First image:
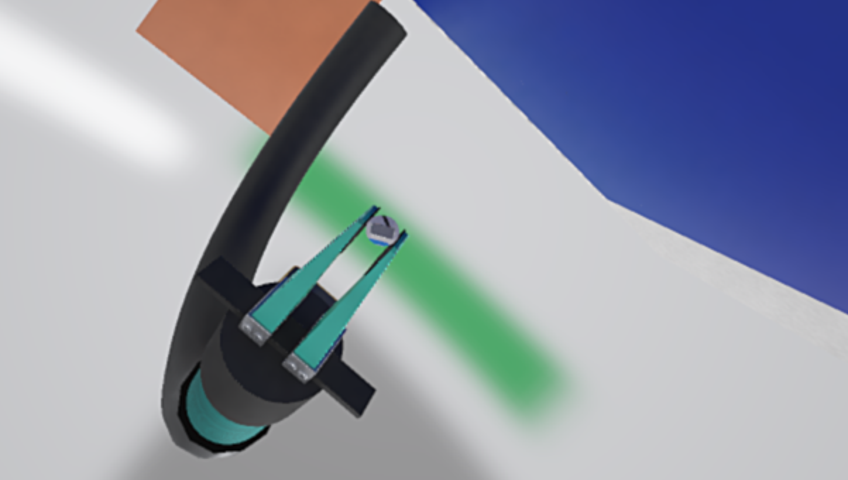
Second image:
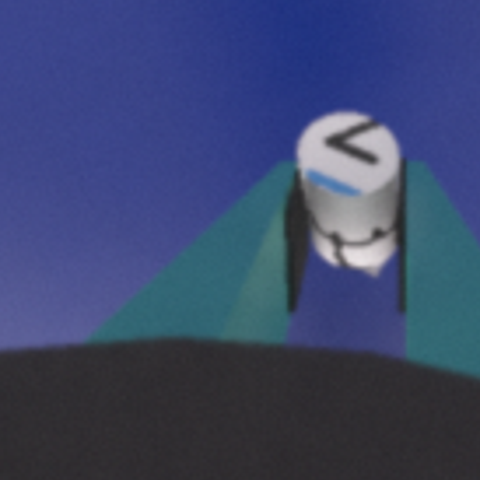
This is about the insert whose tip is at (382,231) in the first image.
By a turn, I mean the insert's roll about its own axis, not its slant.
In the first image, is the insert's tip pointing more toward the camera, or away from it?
toward
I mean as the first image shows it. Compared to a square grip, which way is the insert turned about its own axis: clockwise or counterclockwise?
counterclockwise
